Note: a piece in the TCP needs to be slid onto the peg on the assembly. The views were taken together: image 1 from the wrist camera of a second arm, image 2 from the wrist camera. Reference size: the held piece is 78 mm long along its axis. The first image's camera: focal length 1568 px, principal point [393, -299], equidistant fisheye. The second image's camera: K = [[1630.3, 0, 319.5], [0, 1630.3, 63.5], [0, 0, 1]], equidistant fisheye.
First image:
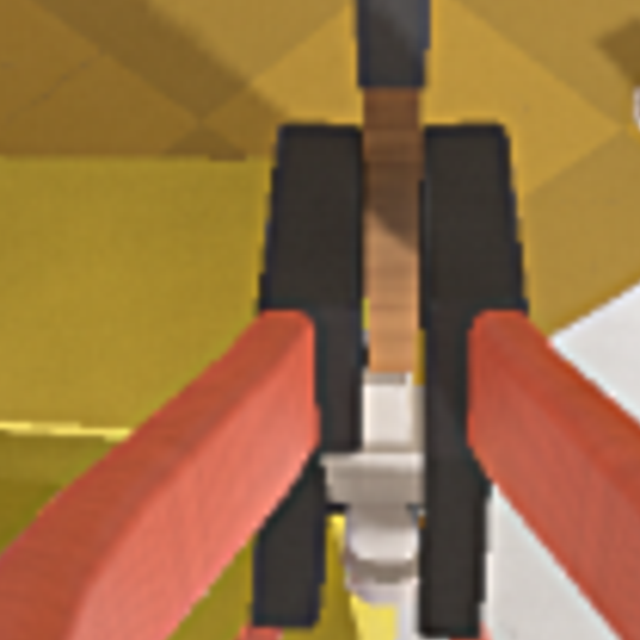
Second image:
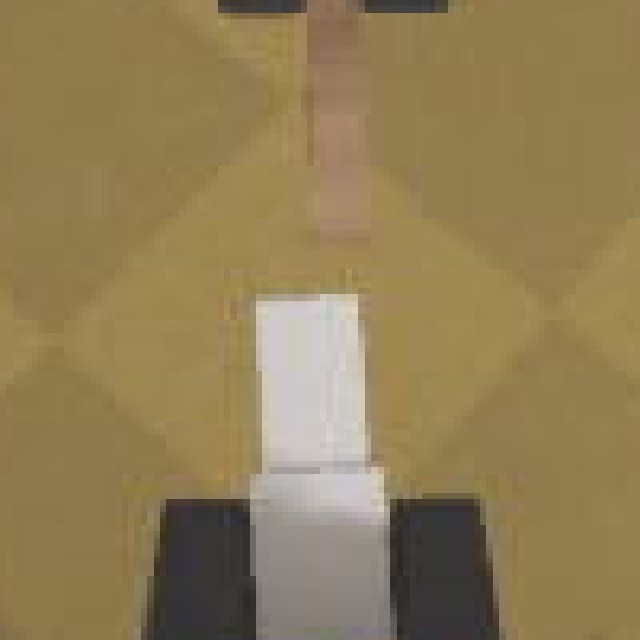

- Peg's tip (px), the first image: [392, 361]
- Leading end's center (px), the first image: [366, 356]
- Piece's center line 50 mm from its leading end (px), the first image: [383, 509]
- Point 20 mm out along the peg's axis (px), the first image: [392, 437]
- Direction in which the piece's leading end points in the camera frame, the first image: [-0.04, -0.79, -0.61]
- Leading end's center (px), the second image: [306, 302]
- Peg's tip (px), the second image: [339, 242]
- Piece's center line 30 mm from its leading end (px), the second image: [323, 593]
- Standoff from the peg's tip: 5.4 mm
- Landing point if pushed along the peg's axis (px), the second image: [305, 251]
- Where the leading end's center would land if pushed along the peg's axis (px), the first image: [366, 334]
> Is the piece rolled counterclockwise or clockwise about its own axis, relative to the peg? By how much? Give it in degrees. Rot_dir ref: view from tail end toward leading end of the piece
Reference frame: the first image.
Counterclockwise, 3 degrees
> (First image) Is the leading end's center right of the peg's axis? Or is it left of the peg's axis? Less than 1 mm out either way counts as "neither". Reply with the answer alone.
Left
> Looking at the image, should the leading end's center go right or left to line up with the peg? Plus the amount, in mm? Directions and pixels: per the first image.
Right, 3.2 mm
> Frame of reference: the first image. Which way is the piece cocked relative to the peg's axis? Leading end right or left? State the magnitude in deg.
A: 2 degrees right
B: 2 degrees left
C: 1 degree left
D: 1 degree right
B
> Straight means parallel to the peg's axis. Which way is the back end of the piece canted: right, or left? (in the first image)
It's canted right.
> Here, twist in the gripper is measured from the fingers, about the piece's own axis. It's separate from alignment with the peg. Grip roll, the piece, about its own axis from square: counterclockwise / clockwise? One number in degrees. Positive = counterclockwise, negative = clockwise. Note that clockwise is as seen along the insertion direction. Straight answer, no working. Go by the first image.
0
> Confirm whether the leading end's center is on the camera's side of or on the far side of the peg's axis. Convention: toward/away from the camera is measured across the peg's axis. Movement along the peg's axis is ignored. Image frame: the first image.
Far side
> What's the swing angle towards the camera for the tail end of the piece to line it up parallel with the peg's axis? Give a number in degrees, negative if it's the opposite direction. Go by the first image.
+3
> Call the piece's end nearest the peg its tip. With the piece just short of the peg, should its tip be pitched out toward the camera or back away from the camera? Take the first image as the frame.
Back away from the camera
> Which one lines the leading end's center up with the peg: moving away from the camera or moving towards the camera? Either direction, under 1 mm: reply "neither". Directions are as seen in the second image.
Towards
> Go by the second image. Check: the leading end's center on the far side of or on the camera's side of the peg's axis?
Far side
